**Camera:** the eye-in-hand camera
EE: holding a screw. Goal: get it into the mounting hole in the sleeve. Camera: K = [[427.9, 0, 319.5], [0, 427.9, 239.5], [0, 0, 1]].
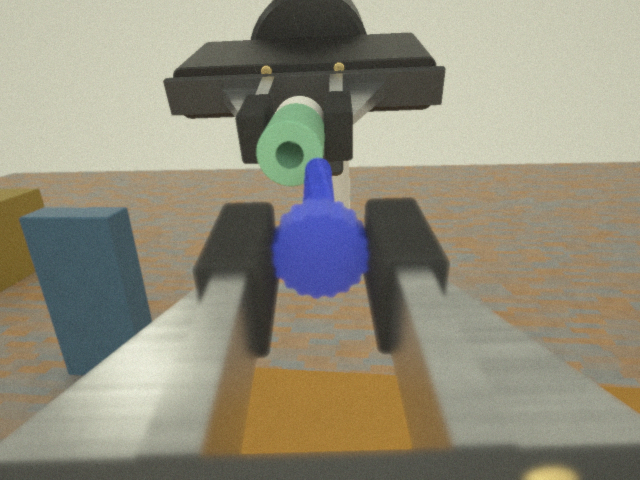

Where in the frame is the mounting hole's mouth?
(289, 155)
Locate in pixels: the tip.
(317, 169)
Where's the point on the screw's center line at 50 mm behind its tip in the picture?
(320, 256)
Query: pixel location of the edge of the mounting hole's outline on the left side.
(275, 152)
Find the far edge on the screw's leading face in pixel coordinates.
(315, 181)
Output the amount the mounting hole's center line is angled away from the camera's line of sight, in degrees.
17 degrees
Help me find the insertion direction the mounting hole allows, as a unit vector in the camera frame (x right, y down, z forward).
[0.03, -0.46, 0.89]
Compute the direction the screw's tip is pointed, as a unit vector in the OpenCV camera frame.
[-0.02, -0.48, 0.88]
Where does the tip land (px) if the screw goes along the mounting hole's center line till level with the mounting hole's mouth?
(318, 160)
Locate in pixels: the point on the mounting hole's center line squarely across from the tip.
(286, 164)
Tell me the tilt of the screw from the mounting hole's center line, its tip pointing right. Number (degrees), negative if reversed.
-3
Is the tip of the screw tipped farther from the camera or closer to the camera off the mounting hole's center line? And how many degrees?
closer, 1 degree
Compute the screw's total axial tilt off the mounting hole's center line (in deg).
3 degrees
